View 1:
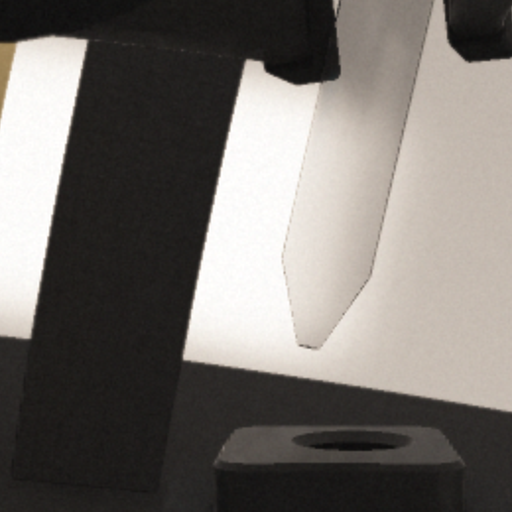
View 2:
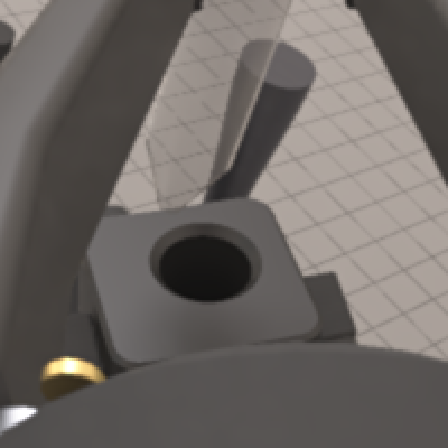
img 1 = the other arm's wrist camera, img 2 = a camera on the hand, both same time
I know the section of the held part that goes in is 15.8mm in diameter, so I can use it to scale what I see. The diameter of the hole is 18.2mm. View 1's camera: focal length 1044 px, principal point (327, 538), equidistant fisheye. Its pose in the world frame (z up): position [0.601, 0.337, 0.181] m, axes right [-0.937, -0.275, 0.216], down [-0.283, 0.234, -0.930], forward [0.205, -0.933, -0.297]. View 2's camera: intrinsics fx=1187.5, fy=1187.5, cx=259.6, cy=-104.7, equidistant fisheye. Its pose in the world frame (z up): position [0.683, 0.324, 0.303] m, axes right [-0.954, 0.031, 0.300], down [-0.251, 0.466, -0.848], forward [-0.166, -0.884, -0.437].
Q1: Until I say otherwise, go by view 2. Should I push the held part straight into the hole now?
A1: No. Tilt the held part's back end 12° left and 2° to the near side, pivoting on its tip. Move the held part 0.75 cm right and 0.23 cm to the far side. Then push it straight in.
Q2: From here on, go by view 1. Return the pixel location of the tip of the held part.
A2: (308, 347)
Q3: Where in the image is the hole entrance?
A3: (353, 440)
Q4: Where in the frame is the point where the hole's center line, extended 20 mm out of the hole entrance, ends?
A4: (353, 326)
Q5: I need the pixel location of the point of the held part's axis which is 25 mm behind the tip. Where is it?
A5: (339, 206)
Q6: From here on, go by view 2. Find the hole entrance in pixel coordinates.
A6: (205, 261)
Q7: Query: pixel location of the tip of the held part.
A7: (168, 206)
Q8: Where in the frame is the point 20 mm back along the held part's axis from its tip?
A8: (197, 123)
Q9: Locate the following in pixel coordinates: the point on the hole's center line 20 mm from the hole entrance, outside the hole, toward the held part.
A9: (211, 186)
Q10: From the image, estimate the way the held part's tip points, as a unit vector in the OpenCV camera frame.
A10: [-0.29, 0.86, 0.42]
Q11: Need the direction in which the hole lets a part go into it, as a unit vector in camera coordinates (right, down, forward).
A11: [-0.08, 0.88, 0.47]
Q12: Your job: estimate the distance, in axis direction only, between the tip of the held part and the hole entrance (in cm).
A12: 1.63
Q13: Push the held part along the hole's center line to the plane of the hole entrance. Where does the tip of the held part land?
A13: (166, 267)
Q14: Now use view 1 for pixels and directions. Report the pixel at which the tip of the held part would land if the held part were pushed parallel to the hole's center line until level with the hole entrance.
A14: (308, 440)
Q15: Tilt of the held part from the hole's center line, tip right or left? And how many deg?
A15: 12° left
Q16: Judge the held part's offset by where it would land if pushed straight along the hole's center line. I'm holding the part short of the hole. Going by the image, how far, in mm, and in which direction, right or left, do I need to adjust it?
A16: 7.9 mm, right
